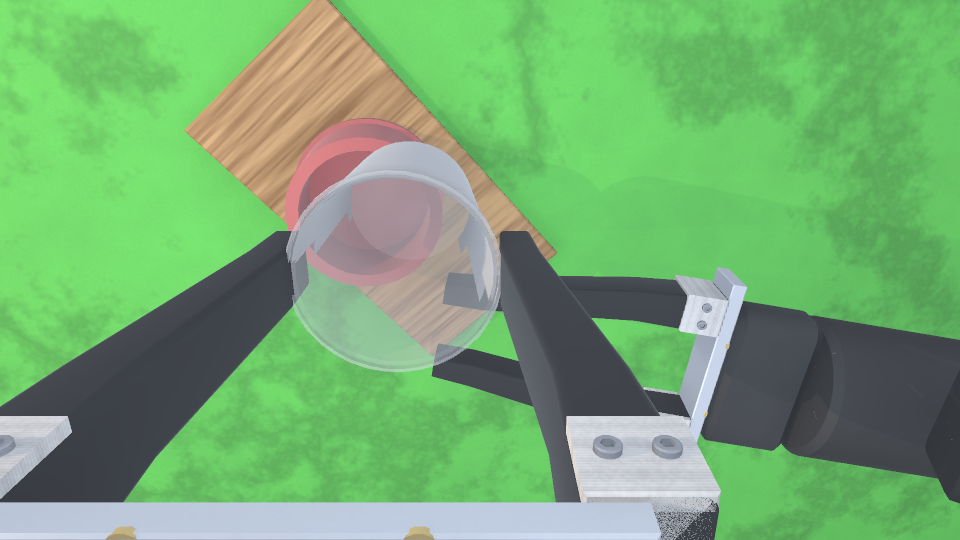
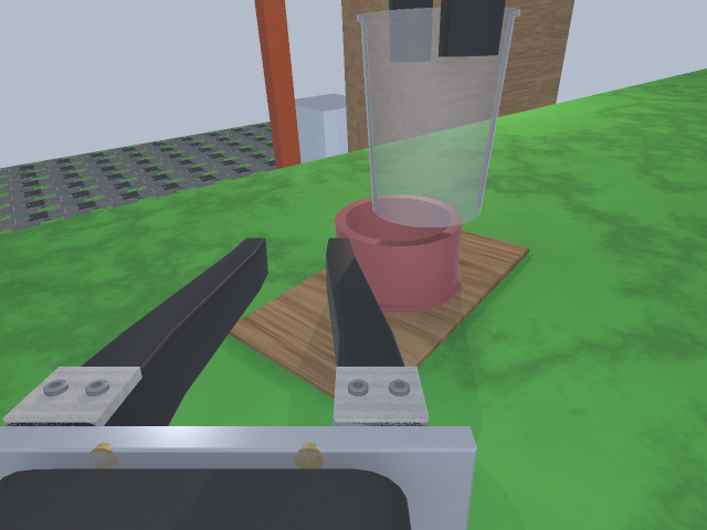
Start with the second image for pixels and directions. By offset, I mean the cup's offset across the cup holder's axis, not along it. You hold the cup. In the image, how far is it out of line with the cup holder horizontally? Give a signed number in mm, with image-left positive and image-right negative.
-13.3 mm
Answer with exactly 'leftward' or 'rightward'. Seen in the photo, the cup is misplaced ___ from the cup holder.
rightward
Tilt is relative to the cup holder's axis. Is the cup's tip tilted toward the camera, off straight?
Yes.
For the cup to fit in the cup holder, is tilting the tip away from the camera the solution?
Yes
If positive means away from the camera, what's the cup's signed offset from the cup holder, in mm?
-16.1 mm
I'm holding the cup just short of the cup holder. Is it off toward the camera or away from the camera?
It's off toward the camera.
